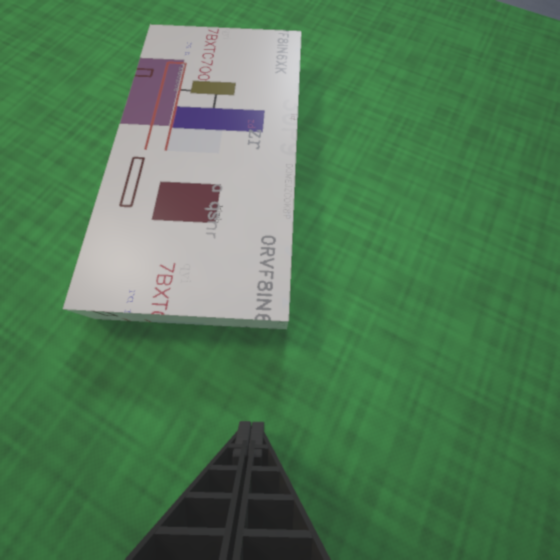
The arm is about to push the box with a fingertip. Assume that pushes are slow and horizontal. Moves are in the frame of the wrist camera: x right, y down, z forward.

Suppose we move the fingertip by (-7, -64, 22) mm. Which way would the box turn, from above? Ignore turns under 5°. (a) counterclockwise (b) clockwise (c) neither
c

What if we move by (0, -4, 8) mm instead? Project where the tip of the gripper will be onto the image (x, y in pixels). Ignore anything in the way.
(253, 411)

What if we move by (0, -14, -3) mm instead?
(251, 400)
